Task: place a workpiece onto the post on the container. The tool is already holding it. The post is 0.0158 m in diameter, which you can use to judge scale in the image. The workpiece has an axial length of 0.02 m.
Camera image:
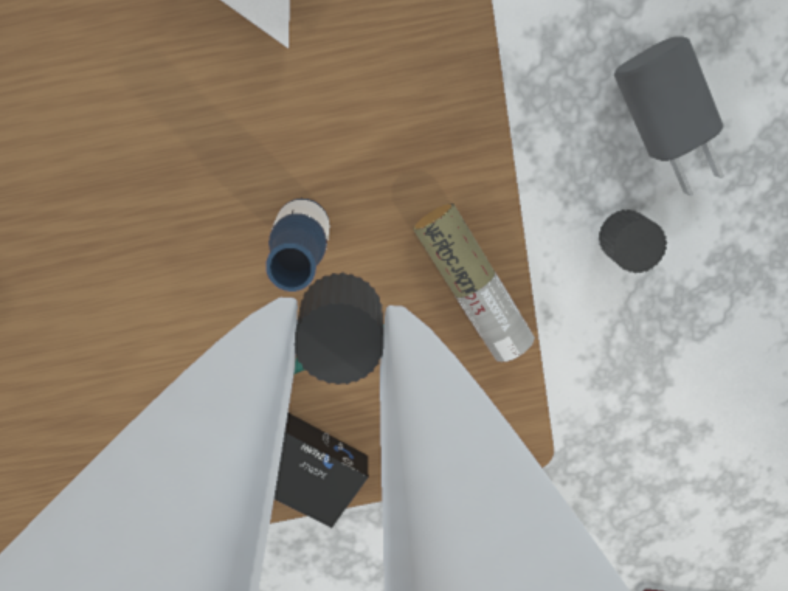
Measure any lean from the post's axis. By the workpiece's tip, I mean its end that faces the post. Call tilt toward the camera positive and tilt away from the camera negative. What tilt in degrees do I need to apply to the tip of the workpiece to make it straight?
-4°
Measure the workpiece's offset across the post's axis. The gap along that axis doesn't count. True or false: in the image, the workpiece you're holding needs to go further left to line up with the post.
True
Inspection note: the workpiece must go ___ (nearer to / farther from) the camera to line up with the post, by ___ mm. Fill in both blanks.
Farther from, 6.4 mm
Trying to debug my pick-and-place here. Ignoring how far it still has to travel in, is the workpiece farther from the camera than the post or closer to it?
Closer
